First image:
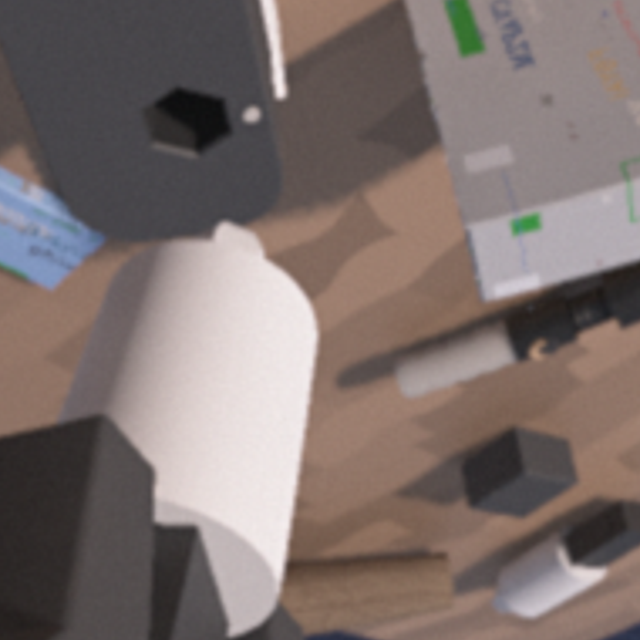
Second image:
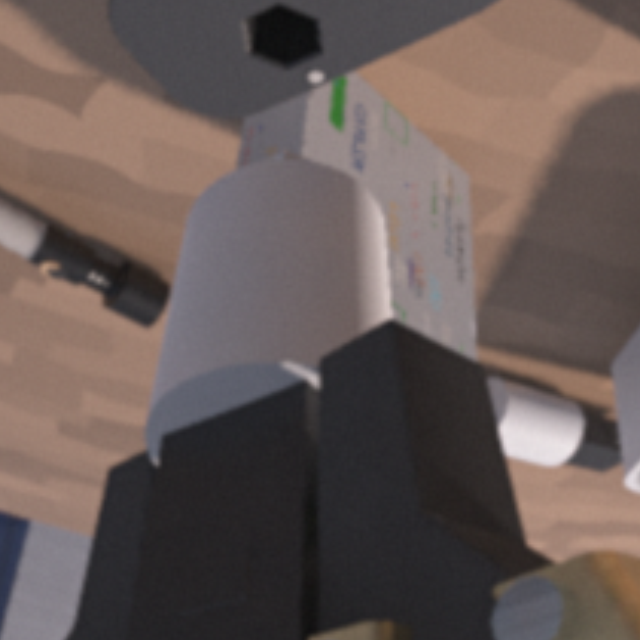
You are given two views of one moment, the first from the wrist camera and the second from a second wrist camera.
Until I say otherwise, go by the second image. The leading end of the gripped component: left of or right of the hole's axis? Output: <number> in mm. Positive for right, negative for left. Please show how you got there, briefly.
Leading end at (288, 173), hole at (282, 37)
Gap along the axis ≈ 21.7 mm
Pushed straight in, it lands at (303, 59)
Its miss has a component of 23.9 px right
Scale that way ≈ 7.08 px/mm
Offset = 23.9 / 7.08 = 3.4 mm
So: 3.4
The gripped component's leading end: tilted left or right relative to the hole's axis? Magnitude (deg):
Left, 2 degrees
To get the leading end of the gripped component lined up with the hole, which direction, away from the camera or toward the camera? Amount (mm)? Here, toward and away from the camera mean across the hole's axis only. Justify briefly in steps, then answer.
The second image: leading end at (288, 173), hole at (282, 37)
The first image: leading end at (228, 246), hole at (187, 123)
Let g be the gap along the axis, d the offset away from the second image's camera, and s the offset to the right in the second image
s ≈ 3.4 mm
In the second image it looks 16.8 mm out along the axis: 0.65 g + 0.76 d - 0.01 s = 16.8
In the first image it looks 4.7 mm across the axis (right is positive): 0.87 d + 0.49 s = 4.7
Solving: g = 21.8 mm, d = 3.5 mm
So: Toward, 3.5 mm
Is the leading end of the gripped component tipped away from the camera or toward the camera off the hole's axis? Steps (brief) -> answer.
If it were straight, the gripped component would be seen about 48° from end-on
It's seen about 35° from end-on
Its back end leans 48 - 35 = 13° toward the camera, so its leading end points away from the camera
So: Away
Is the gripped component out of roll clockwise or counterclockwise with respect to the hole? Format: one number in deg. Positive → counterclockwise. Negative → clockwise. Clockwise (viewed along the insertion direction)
0
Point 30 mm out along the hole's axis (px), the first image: (185, 311)
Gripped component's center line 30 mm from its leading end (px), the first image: (176, 454)
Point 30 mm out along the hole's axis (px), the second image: (255, 201)
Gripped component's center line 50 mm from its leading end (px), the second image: (267, 502)
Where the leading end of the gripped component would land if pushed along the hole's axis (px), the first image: (224, 116)
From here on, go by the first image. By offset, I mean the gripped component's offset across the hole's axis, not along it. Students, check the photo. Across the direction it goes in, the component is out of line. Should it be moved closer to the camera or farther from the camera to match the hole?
Farther
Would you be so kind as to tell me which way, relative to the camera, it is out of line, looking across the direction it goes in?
Toward the camera
